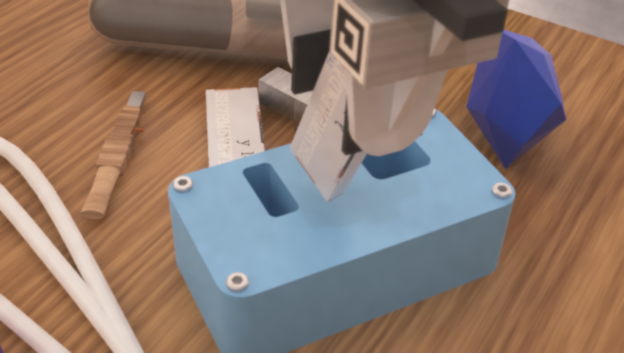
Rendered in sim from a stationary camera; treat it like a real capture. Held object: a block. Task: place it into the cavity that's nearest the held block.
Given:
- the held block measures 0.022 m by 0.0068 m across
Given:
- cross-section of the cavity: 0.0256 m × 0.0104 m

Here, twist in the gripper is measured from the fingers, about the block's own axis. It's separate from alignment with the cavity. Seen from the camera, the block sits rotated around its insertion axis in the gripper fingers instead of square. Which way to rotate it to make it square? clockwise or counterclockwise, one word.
clockwise
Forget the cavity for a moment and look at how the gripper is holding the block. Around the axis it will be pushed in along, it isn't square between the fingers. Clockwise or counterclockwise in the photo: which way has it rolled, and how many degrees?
counterclockwise, 11 degrees
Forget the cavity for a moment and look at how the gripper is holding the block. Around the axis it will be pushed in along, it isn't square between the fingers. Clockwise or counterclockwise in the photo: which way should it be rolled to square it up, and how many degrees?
clockwise, 11 degrees
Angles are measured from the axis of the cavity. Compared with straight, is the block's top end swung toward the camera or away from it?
The top end is swung toward the camera.
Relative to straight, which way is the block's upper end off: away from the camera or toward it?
Its upper end is off toward the camera.
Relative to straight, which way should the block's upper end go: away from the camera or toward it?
Its upper end should go away from the camera.
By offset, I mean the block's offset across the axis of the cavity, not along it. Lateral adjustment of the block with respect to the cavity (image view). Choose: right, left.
Left
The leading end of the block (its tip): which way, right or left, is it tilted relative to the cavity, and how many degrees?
Left, 11°
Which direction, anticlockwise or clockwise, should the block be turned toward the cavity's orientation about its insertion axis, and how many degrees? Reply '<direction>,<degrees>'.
clockwise,11
